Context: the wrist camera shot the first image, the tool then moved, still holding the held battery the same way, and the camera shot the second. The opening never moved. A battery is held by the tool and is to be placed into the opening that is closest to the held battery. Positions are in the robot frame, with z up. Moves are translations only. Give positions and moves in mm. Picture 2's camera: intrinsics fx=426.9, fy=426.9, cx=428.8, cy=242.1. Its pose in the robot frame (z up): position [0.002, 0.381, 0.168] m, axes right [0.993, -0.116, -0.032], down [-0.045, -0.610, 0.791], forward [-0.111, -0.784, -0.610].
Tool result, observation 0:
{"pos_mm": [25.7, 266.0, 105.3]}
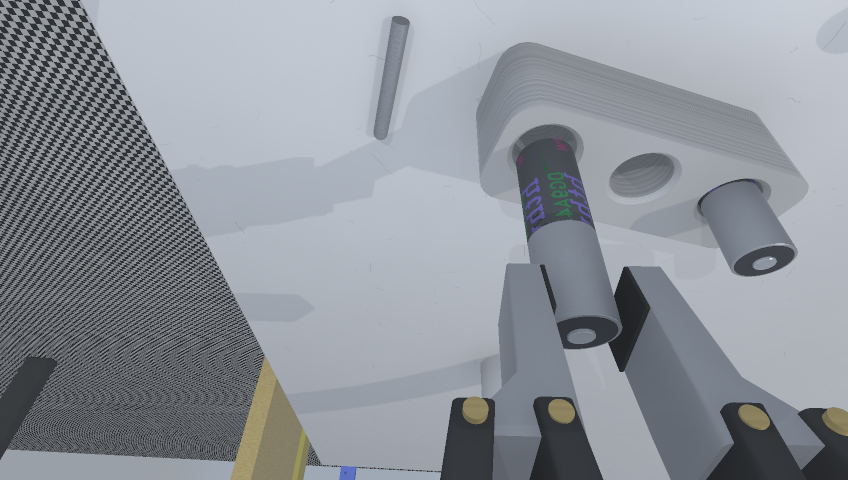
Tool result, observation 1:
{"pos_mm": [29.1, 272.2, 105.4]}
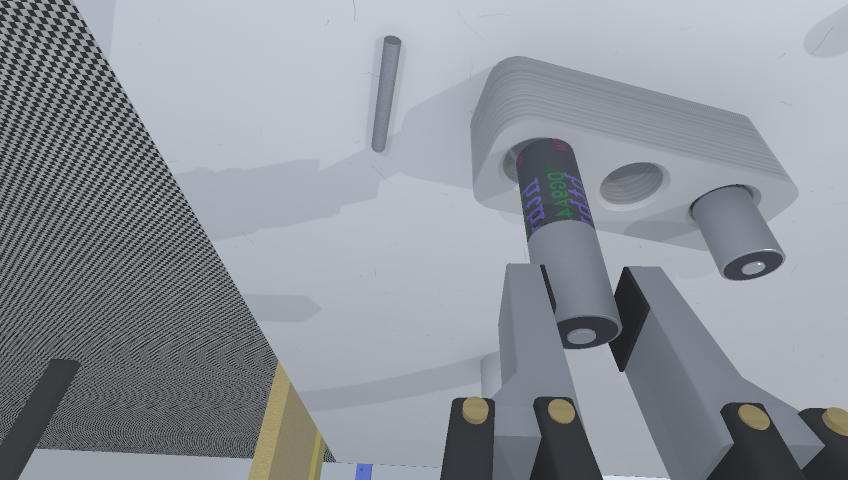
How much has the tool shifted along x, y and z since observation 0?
[3.4, 6.2, 0.1]
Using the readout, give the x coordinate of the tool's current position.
29.1 mm
